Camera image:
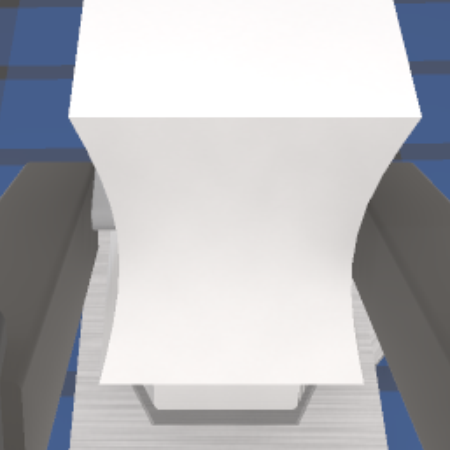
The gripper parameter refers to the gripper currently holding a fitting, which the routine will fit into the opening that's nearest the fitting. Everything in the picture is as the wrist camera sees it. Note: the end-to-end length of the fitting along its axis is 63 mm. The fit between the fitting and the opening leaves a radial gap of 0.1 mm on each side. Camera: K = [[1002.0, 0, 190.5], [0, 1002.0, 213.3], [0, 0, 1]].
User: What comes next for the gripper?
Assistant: It's lined up and straight, so guide it straight in.
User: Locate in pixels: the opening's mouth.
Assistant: (224, 389)
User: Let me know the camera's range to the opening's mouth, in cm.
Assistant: 15.2 cm
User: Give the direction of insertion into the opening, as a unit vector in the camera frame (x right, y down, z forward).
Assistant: [0.00, 0.70, 0.72]
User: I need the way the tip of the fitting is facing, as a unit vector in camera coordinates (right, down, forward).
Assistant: [0.00, 0.70, 0.72]
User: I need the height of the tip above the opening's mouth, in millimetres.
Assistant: 2.5
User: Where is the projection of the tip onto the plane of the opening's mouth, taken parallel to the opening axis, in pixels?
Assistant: (224, 389)
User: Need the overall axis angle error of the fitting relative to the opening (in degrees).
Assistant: 0
